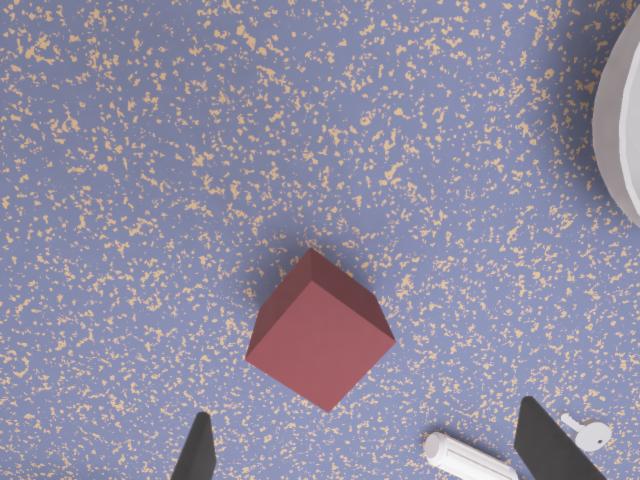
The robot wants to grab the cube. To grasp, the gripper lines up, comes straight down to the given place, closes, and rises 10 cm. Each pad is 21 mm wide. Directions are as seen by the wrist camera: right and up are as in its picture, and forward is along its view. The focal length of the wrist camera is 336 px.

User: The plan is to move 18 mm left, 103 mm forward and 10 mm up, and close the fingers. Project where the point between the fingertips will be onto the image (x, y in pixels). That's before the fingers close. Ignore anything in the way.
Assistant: (313, 319)

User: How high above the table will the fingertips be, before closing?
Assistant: 29 mm

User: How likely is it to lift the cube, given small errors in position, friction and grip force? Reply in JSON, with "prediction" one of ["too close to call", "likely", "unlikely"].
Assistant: {"prediction": "likely"}

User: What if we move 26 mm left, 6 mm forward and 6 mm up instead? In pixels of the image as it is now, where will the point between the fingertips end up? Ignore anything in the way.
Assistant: (286, 399)
